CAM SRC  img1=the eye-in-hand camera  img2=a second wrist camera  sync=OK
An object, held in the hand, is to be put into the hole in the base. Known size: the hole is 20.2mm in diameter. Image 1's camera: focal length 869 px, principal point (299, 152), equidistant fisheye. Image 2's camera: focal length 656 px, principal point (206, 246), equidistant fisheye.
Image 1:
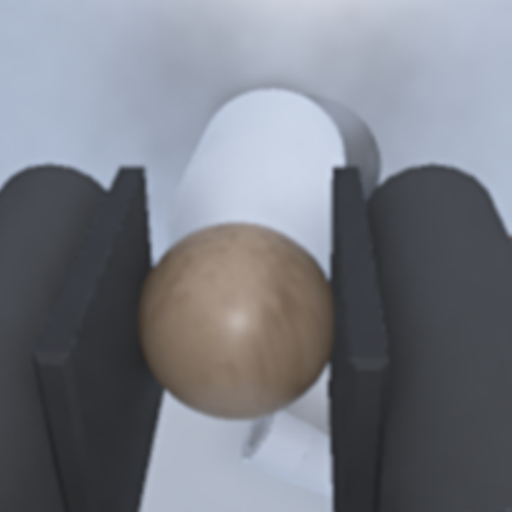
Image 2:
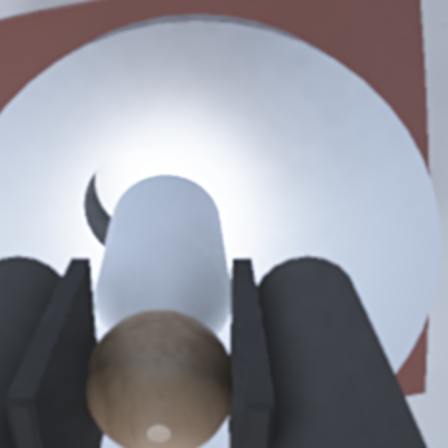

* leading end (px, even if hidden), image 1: (272, 158)
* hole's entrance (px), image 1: (304, 168)
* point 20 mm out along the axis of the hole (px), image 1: (302, 235)
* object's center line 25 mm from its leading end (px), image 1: (255, 235)
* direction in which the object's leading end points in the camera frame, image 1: [0.04, -0.31, 0.95]
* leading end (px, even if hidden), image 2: (166, 224)
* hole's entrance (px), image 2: (142, 207)
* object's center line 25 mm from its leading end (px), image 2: (163, 301)
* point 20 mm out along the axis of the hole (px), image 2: (131, 256)
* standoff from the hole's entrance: 0.20 cm
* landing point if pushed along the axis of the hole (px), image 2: (166, 219)
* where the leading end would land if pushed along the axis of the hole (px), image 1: (273, 152)

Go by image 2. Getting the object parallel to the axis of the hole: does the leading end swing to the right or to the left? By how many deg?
2° right

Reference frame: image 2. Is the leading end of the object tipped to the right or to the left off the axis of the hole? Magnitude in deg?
2° left

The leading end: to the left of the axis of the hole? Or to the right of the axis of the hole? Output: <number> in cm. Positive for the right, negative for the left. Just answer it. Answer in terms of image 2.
0.44

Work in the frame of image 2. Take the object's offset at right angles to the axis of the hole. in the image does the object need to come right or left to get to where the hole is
left

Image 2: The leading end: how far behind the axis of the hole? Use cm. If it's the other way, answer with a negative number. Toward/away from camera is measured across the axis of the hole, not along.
0.14

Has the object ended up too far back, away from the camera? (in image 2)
Yes

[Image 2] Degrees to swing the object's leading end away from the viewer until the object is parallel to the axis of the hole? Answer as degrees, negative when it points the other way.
2

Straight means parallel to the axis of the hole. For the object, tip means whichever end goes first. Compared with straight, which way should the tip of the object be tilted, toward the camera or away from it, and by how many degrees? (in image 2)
Away from the camera, 2°

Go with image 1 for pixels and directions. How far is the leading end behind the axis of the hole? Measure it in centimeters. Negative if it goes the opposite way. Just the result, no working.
-0.19

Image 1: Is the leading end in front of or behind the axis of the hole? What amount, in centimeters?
0.19 cm in front

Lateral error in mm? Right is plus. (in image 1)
-4.2 mm

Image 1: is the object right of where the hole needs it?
no
